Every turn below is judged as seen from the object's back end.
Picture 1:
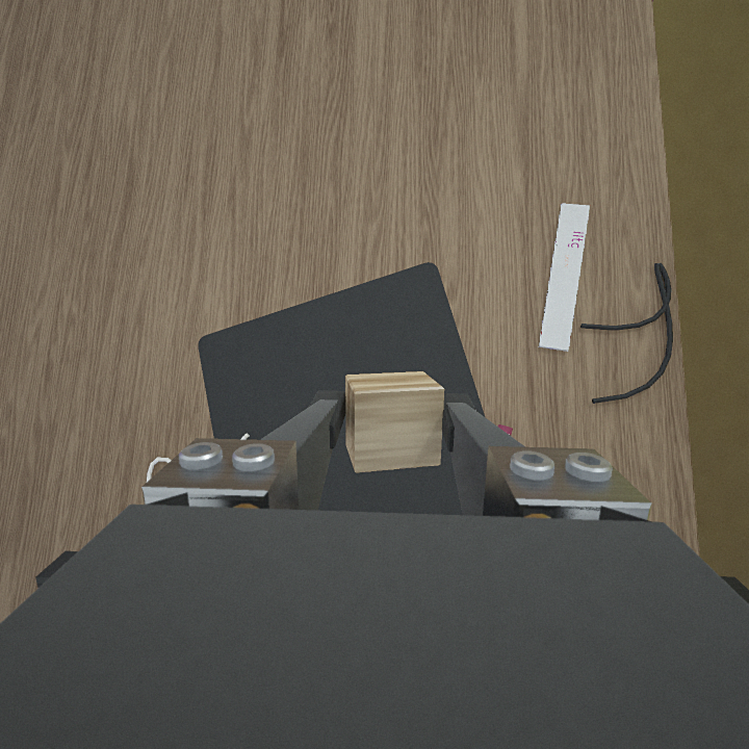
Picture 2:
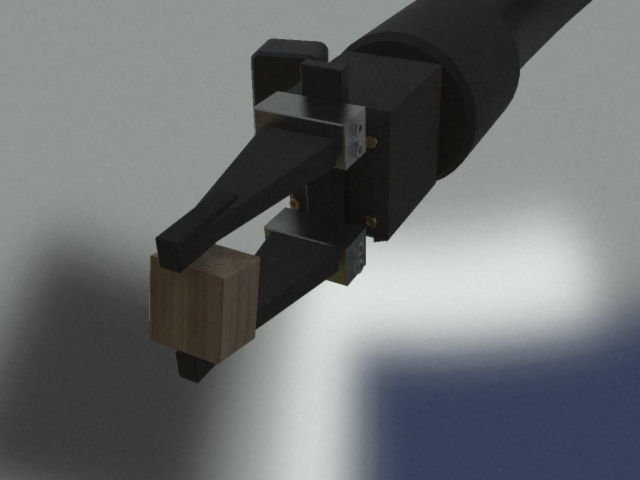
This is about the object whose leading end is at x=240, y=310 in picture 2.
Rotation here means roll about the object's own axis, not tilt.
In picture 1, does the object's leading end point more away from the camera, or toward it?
away
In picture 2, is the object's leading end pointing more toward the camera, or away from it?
toward
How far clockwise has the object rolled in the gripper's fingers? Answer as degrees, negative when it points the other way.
-14.2
